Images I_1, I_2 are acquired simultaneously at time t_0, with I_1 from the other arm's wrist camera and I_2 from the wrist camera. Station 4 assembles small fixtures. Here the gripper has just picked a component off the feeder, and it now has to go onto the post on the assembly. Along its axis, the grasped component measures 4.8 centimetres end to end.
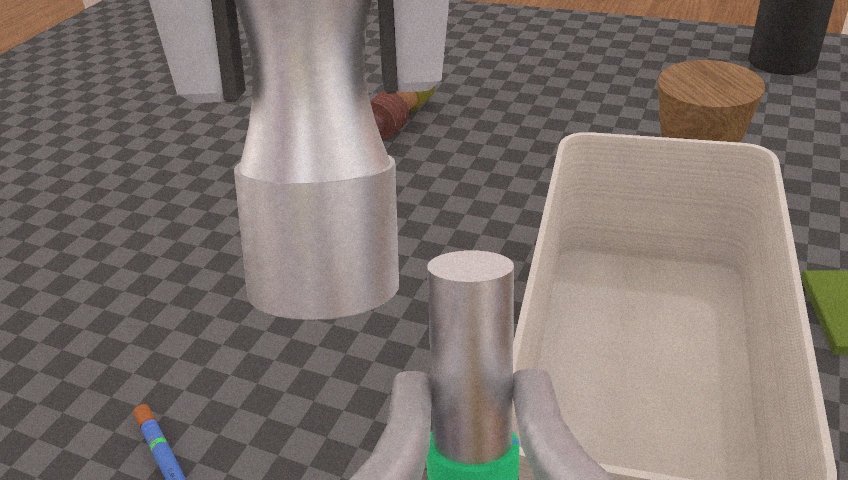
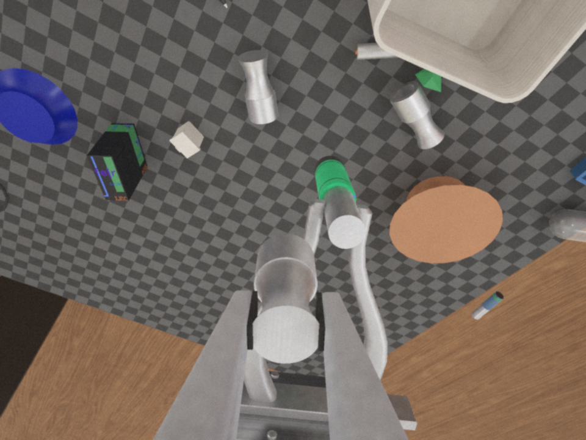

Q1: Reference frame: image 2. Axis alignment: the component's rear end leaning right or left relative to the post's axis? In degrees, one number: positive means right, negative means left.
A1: +1
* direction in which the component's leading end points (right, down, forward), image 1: [0.02, 0.94, 0.33]
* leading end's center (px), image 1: (324, 289)
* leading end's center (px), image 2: (285, 258)
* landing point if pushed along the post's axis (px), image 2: (285, 256)
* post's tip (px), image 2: (346, 232)
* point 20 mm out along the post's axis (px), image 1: (469, 151)
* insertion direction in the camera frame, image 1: [0.03, 0.94, 0.33]
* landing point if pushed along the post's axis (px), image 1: (325, 301)
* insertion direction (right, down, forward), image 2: [0.00, -0.40, 0.91]
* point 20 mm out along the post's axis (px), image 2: (353, 256)
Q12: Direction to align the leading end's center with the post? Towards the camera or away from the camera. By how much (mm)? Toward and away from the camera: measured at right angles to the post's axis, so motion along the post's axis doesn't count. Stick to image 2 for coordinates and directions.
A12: 7.8 mm towards
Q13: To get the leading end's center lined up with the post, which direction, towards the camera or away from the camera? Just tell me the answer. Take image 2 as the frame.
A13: towards
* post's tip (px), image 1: (470, 265)
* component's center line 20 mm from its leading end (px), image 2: (285, 285)
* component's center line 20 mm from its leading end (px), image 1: (315, 162)
